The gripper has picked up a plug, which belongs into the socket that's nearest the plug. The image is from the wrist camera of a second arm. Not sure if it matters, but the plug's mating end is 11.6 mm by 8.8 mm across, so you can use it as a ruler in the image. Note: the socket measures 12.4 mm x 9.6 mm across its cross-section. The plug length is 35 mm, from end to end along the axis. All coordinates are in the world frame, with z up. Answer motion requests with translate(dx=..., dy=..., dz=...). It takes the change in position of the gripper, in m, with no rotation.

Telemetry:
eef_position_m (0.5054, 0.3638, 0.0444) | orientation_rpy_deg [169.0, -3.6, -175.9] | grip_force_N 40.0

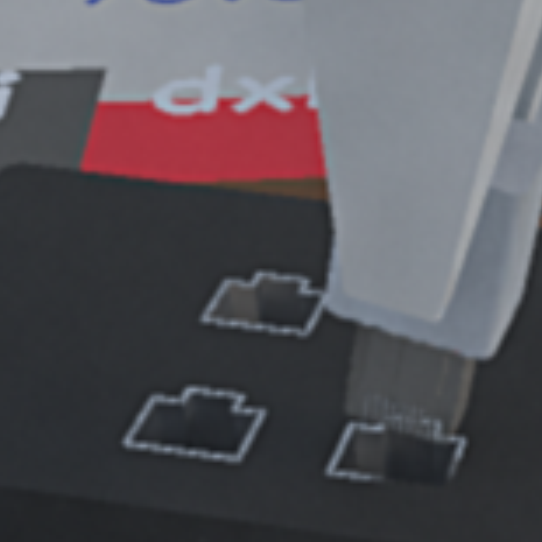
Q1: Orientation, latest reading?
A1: [169.0, -3.6, -175.9]

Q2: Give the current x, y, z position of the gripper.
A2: (0.5054, 0.3638, 0.0444)

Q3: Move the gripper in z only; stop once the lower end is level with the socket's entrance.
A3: translate(dx=0.0000, dy=0.0000, dz=-0.0054)

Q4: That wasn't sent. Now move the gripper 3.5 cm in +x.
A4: translate(dx=0.0350, dy=0.0000, dz=0.0000)
